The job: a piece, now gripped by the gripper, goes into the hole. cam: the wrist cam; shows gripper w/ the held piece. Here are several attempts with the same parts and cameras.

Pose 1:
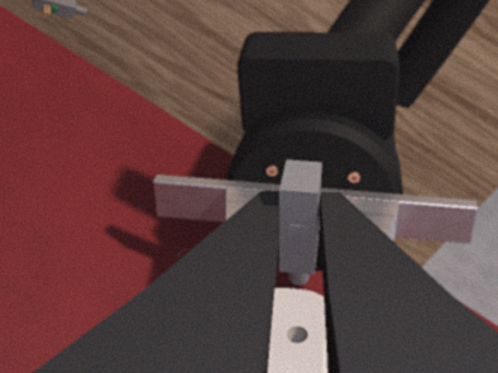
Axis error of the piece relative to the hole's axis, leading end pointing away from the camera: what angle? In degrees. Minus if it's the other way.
0.0
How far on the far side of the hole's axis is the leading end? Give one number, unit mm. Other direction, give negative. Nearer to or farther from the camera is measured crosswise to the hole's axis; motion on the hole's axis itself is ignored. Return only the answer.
0.0
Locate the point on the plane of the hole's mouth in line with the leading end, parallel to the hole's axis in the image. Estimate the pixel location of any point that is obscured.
(297, 334)

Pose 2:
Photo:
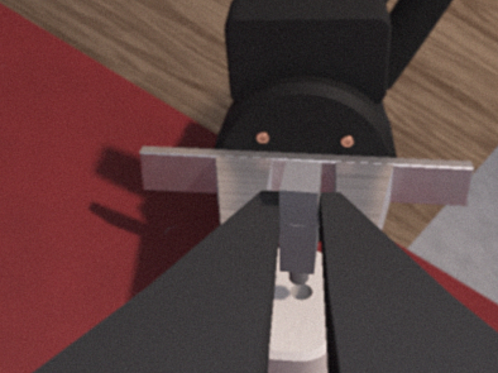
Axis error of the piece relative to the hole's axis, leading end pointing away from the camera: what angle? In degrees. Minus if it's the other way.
0.0
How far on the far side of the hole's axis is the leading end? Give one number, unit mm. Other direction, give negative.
-1.2
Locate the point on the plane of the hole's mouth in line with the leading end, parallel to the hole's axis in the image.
(298, 294)

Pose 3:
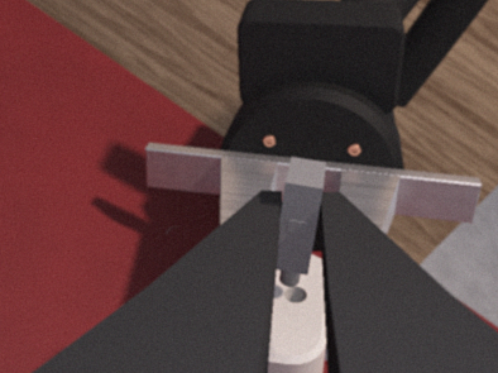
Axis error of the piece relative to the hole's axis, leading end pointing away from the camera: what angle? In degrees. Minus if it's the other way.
-3.1
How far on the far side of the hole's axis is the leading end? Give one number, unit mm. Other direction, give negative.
-0.2
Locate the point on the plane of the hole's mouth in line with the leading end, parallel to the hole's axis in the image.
(288, 294)

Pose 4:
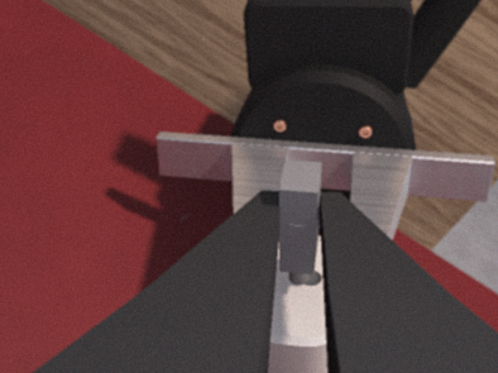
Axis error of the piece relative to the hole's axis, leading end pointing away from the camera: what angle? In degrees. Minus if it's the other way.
0.0
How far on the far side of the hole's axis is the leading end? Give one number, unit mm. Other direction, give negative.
-0.8
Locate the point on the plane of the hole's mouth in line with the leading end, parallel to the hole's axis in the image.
(298, 279)
